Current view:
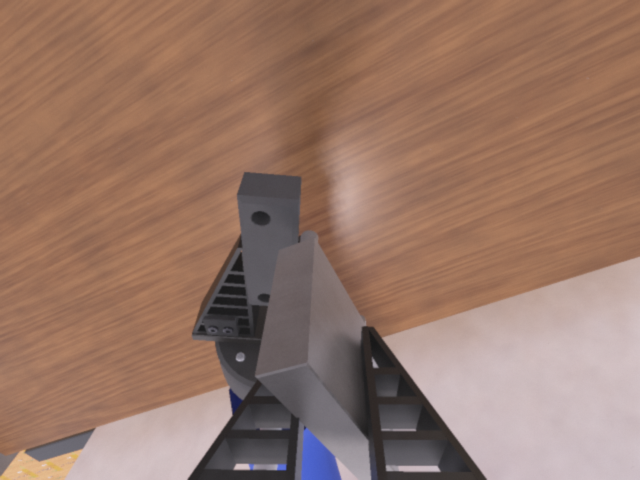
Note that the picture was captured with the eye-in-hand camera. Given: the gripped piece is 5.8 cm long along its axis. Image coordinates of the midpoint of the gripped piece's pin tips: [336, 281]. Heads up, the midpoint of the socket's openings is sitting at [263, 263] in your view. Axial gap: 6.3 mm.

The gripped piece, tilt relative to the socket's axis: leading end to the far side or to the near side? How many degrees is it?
Far side, 8°
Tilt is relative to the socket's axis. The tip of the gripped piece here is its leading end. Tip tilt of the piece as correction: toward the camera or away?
As correction, the tip should be tilted 8° toward the camera.
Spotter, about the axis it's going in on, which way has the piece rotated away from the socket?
Counterclockwise
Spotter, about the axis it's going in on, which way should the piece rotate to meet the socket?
Clockwise
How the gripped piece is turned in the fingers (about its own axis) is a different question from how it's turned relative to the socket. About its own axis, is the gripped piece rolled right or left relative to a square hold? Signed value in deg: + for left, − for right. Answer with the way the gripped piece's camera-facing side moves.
23
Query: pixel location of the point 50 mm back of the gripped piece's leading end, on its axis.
[339, 406]
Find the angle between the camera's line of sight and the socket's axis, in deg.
49°
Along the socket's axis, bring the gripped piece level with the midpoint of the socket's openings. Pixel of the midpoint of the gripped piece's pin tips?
[336, 269]
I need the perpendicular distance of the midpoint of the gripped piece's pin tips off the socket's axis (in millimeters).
29.6 mm
